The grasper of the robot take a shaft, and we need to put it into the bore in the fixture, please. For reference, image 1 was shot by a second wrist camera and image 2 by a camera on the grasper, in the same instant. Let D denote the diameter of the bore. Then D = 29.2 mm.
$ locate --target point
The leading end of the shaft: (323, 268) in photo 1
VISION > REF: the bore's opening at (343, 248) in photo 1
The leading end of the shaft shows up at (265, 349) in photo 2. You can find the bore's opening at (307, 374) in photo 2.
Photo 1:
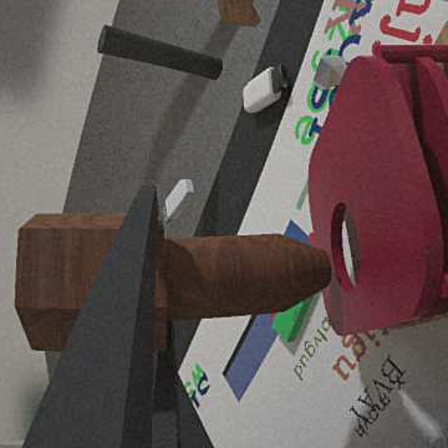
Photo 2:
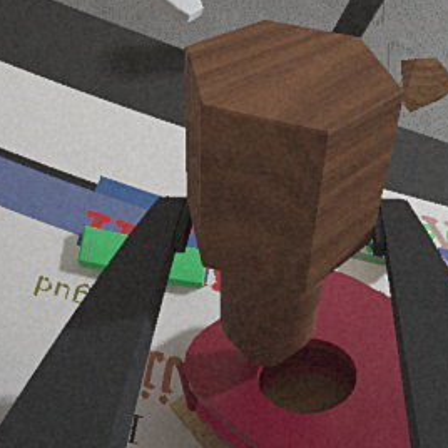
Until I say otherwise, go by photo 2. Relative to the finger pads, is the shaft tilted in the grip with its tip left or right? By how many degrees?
left, 6°
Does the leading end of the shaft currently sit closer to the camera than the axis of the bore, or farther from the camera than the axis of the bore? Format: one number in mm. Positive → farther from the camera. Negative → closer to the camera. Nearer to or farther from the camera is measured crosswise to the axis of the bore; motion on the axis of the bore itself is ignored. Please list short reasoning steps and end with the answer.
Photo 2: tip at (265, 349), bore at (307, 374)
Photo 1: tip at (323, 268), bore at (343, 248)
Let g be the gap along the axis, d the offset away from photo 2's camera, and s the offset to the right in photo 2
s ≈ -11.7 mm
In photo 2 it looks 7.7 mm out along the axis: 0.61 g + 0.79 d + 0.04 s = 7.7
In photo 1 it looks 7.5 mm out along the axis: 0.95 g + 0.26 d - 0.16 s = 7.5
Solving: g = 3.9 mm, d = 7.3 mm
Final answer: +7.3
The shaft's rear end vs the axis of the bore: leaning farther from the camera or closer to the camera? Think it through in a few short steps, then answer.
If it were straight, the shaft would be seen about 40° from end-on
It's seen about 34° from end-on
Its rear end leans 40 - 34 = 6° closer to the camera, so its tip points farther from the camera
Final answer: closer
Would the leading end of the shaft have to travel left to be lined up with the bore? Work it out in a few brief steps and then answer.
Tip at (265, 349), bore at (307, 374)
Gap along the axis ≈ 3.9 mm
Pushed straight in, it lands at (266, 357)
Its miss has a component of 39.8 px left
Scale that way ≈ 3.39 px/mm
Offset = 39.8 / 3.39 = 11.7 mm
Final answer: no
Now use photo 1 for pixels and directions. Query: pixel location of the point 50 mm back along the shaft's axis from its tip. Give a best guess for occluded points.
(176, 279)
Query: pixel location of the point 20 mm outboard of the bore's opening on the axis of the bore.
(282, 255)
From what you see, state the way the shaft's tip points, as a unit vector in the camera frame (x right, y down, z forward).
[0.99, -0.01, 0.12]
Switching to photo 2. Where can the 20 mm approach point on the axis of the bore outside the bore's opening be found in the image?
(306, 330)
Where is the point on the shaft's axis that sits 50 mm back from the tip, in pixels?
(275, 234)
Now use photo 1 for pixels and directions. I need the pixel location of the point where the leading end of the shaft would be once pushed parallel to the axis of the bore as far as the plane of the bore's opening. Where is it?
(334, 267)
